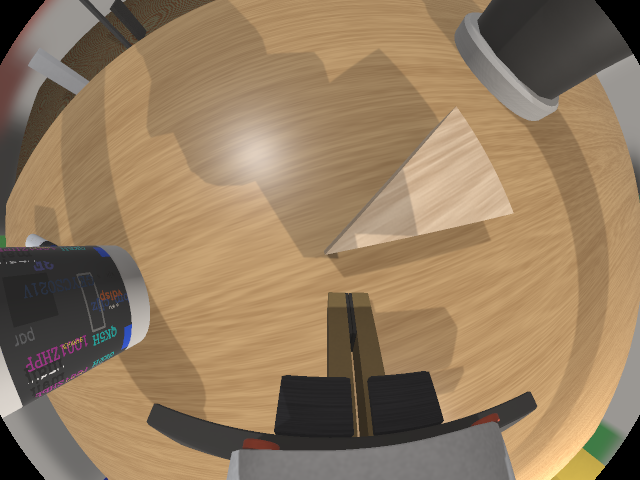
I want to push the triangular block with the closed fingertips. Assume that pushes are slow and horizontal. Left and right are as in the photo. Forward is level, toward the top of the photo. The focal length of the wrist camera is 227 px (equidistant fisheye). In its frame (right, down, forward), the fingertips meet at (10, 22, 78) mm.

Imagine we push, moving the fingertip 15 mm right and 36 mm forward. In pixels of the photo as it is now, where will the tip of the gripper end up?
(389, 202)

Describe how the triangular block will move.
It slides, and turns clockwise by about 25° (seen from above).
